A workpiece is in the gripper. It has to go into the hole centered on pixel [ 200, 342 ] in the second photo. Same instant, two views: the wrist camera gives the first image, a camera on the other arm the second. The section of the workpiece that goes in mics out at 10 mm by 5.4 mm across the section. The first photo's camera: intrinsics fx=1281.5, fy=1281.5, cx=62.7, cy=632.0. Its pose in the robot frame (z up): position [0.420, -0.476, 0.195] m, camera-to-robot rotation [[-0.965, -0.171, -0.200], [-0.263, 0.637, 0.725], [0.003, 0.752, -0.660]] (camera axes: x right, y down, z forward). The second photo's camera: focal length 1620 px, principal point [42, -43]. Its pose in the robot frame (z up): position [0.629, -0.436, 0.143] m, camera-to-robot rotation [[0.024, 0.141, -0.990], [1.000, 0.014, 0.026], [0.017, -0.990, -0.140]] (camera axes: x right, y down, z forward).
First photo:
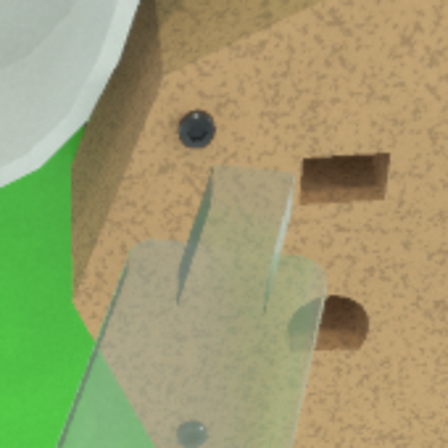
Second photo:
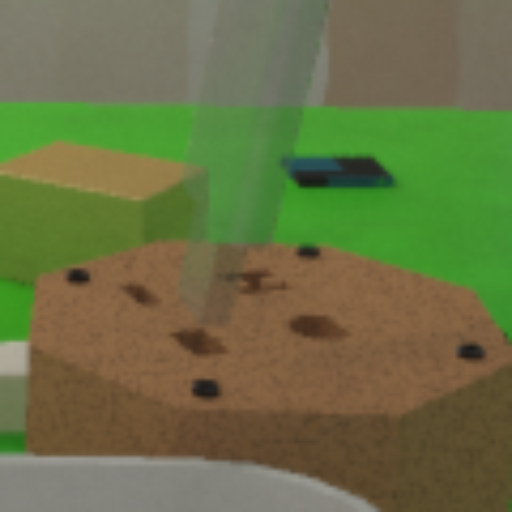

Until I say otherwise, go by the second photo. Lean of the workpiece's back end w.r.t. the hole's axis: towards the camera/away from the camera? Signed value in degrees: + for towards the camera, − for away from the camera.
+12
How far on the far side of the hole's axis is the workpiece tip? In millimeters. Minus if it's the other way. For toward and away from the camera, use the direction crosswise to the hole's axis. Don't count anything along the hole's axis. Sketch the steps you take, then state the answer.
The second photo: tip at [202, 308], hole at [200, 342]
The first photo: tip at [253, 186], hole at [344, 179]
Let g be the gap along the axis, d the offset away from the second photo's camera, and s the offset to the right in the second photo
s ≈ 0.3 mm
In the second photo it looks 5.4 mm out along the axis: 0.93 g + 0.36 d = 5.4
In the first photo it looks -10.5 mm across the axis (right is positive): 0.69 d - 0.72 s = -10.5
Solving: g = 11.6 mm, d = -14.9 mm
Answer: -14.9
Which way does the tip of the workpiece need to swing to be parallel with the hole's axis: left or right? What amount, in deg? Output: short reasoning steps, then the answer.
Tip at [202, 308]
50 mm back along its center line: [264, 33]
If it were straight, that would be at [212, 8]
The difference has a component of 52.1 px right
At about 6.45 px/mm, that's 52.1 / 6.45 = 8.1 mm
Its back end leans asin(8.1 / 50) = 9° that way, so its tip points left
Answer: 9 degrees right
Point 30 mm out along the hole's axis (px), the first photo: [381, 312]
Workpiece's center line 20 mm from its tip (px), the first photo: [223, 285]
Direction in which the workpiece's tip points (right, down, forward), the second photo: [-0.15, 0.92, 0.36]
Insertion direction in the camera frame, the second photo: [-0.02, 0.99, 0.14]
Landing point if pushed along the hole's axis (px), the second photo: [200, 376]
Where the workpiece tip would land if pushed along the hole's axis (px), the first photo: [244, 139]
